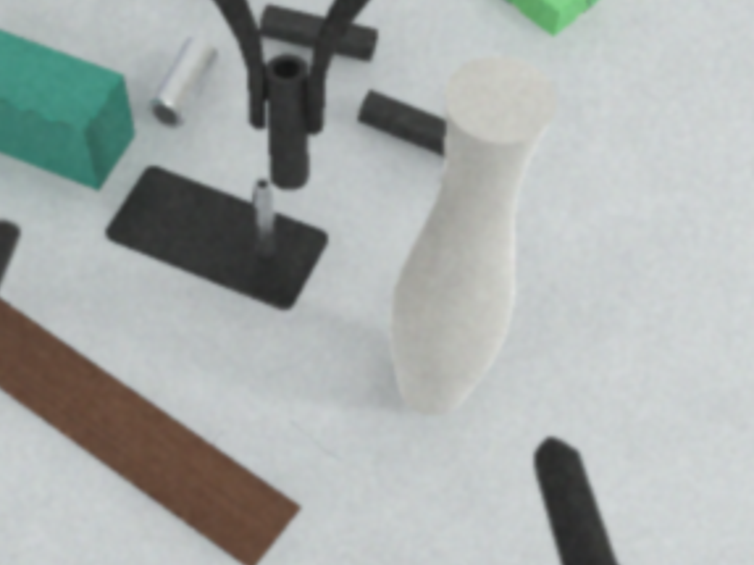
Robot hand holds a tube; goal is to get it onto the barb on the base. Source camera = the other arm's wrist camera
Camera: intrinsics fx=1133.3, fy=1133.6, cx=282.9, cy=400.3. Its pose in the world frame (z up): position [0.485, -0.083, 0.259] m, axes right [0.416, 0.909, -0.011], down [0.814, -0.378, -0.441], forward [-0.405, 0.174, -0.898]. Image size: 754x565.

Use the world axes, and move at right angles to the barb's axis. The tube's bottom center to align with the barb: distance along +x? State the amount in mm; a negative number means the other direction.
-2.5

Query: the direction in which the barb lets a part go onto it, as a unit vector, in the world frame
[0.00, 0.00, -1.00]

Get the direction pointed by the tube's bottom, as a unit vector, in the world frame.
[0.10, -0.03, -0.99]

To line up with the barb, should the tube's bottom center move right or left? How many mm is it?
6.7 mm left

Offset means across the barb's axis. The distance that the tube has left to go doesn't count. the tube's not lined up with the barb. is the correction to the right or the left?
to the left

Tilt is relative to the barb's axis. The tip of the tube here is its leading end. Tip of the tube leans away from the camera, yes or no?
No

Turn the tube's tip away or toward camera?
away

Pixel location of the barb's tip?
[262, 184]

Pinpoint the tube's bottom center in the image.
[289, 177]

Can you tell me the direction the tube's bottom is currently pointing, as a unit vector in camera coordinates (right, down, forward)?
[0.02, 0.53, 0.85]

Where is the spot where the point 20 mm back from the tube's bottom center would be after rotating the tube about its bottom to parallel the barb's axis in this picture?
[289, 123]

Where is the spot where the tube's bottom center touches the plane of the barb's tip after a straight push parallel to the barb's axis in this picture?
[289, 182]
